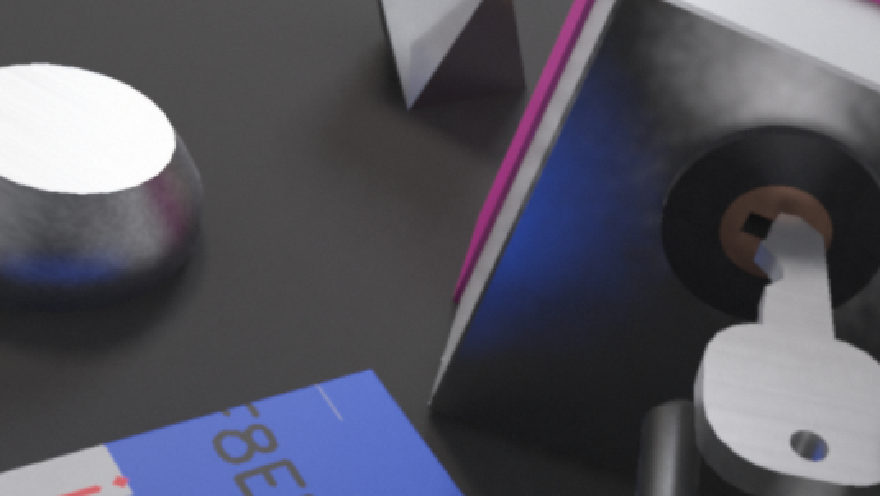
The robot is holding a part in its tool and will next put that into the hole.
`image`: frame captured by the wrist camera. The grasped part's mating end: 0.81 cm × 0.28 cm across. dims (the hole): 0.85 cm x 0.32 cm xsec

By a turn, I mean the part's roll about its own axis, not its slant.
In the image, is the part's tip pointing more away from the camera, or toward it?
away

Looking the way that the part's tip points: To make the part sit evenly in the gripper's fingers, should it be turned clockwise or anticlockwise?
anticlockwise

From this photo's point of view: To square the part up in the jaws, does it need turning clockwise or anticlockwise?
anticlockwise
